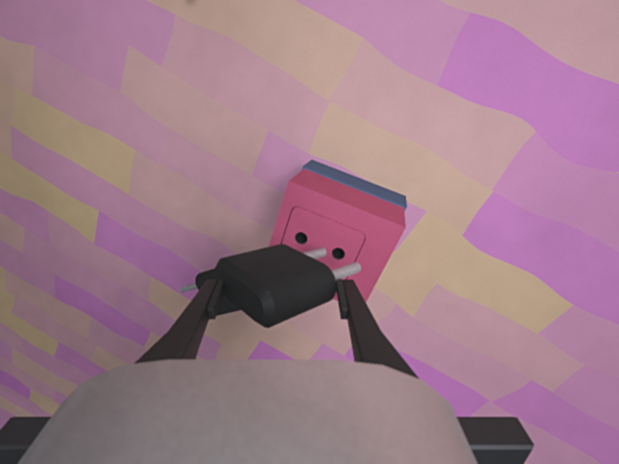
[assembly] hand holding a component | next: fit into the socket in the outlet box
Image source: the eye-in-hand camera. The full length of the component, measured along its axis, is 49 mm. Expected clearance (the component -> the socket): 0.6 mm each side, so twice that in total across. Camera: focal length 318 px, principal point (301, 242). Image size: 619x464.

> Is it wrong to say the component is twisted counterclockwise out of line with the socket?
No

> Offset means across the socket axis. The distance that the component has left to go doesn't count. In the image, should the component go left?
Yes

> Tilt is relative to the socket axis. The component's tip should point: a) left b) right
a

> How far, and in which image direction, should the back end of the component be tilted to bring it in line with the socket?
34° to the right

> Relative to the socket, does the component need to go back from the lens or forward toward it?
Back from the lens, 6 mm.
